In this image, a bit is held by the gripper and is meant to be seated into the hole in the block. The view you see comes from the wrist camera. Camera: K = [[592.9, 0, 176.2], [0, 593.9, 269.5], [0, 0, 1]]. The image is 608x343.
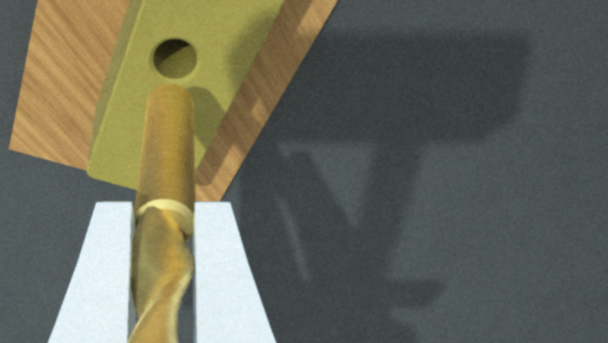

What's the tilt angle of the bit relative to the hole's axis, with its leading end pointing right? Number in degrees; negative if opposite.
+0.8
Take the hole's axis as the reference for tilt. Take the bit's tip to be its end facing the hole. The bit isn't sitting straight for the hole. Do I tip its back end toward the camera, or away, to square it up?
Away
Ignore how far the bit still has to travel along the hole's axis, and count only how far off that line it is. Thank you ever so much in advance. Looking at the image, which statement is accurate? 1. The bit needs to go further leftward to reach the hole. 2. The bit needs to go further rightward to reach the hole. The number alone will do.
2
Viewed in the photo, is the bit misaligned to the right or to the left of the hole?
Left
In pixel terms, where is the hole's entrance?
(175, 61)
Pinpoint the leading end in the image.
(170, 103)
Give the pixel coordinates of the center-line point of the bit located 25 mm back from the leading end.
(167, 166)
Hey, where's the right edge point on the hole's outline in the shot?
(197, 61)
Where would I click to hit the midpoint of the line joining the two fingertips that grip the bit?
(164, 218)
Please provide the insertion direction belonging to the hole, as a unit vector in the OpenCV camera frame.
[0.00, -0.77, 0.64]
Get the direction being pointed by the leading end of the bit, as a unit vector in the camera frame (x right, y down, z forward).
[0.01, -0.65, 0.76]
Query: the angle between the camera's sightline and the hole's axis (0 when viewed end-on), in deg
31.1
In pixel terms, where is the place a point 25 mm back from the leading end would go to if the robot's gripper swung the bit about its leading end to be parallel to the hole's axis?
(169, 186)
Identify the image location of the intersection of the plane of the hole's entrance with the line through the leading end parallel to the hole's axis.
(170, 61)
